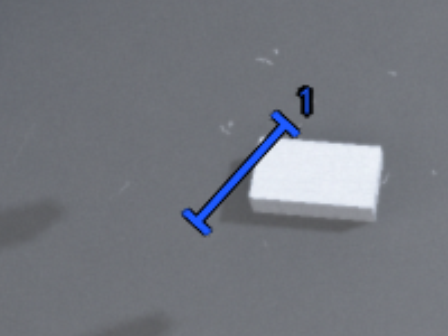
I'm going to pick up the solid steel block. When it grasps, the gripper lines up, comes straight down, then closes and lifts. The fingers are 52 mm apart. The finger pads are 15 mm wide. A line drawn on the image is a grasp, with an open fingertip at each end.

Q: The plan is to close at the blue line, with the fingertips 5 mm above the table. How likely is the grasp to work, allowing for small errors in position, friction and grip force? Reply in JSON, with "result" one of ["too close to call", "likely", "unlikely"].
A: {"result": "unlikely"}
